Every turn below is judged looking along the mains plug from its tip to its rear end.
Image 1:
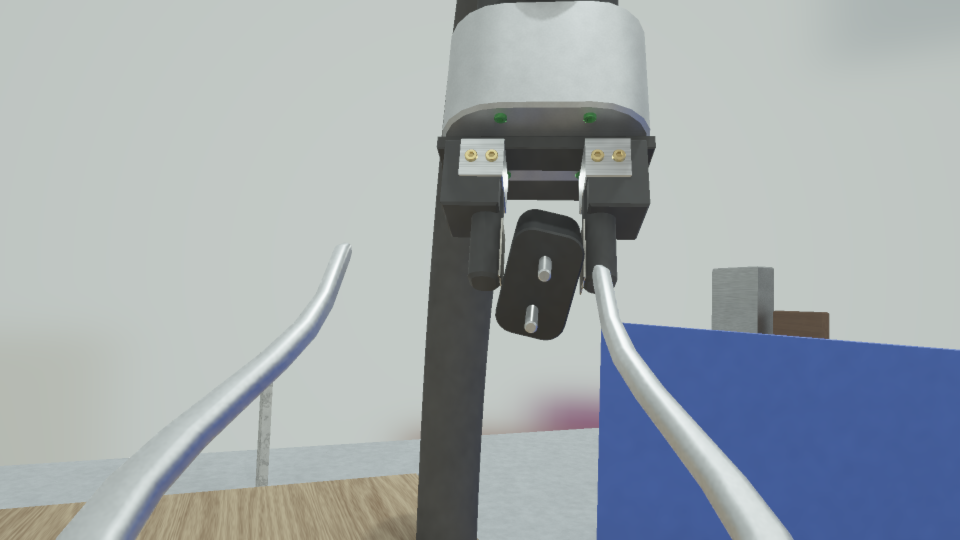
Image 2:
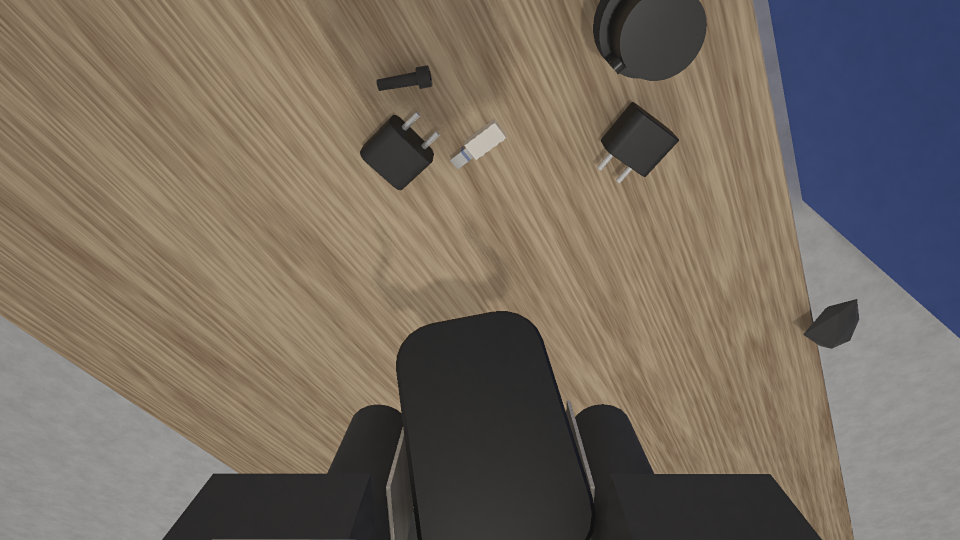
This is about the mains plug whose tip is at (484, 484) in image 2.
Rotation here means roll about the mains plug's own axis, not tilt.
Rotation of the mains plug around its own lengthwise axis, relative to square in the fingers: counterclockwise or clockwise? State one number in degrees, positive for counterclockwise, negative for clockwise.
-12.6
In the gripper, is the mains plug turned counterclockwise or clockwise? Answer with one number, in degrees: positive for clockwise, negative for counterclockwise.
12.6
